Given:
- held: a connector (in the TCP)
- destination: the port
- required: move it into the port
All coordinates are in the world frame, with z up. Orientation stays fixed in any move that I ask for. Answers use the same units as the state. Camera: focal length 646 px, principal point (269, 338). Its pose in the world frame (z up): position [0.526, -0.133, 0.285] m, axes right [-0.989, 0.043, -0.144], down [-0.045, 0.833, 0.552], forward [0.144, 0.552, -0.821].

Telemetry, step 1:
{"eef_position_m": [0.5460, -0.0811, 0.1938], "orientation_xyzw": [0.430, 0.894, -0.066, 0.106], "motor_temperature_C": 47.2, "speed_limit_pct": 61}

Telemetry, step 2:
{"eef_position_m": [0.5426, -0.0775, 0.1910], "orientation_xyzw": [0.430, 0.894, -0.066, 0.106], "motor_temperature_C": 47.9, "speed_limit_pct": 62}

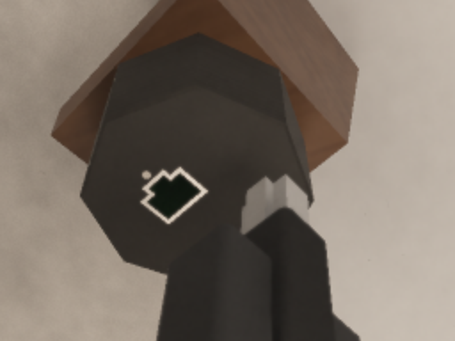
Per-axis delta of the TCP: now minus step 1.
[-0.0034, 0.0036, -0.0028]

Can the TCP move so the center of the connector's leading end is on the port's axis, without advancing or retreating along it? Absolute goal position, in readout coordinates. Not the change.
[0.5667, -0.0624, 0.1920]

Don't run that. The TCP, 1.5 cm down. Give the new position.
[0.5426, -0.0775, 0.1760]
